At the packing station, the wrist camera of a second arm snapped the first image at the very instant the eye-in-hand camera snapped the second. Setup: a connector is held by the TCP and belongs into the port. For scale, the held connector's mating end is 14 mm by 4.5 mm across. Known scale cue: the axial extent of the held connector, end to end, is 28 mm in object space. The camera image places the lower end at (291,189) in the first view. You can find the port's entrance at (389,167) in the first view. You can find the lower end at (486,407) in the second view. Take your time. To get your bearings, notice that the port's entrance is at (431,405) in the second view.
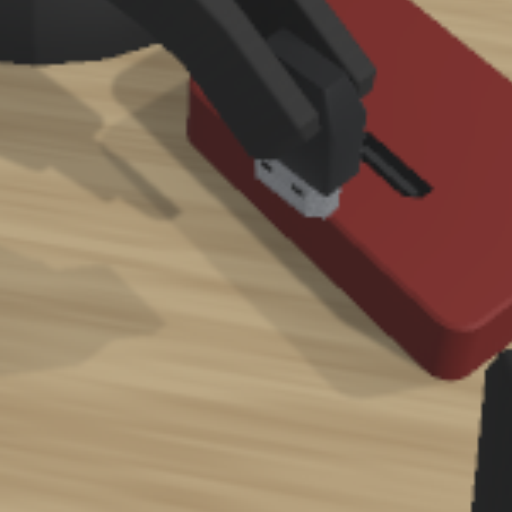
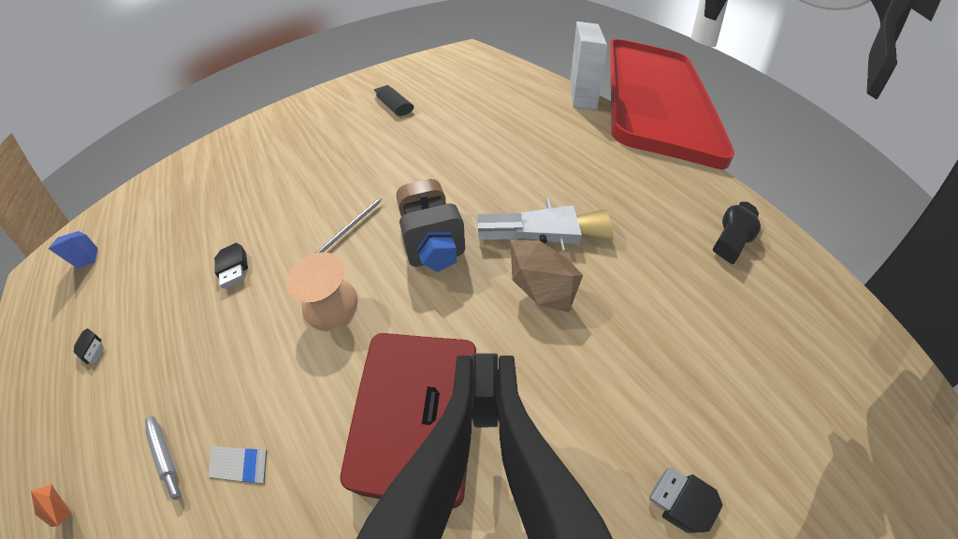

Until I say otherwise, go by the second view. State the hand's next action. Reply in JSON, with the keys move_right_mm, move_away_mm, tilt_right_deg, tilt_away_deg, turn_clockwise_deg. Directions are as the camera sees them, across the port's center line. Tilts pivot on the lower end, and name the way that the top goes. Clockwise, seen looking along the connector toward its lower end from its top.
{"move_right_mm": -18.0, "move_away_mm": 7.0, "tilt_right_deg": 1, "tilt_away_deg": 2, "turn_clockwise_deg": 4}
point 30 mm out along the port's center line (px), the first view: (413,36)
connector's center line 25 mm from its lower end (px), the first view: (302,72)
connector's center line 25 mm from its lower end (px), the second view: (484,379)
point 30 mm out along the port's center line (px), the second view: (418,370)
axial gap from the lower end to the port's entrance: 0.0086 m
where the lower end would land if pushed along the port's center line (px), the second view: (486,415)
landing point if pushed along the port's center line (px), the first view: (287,223)
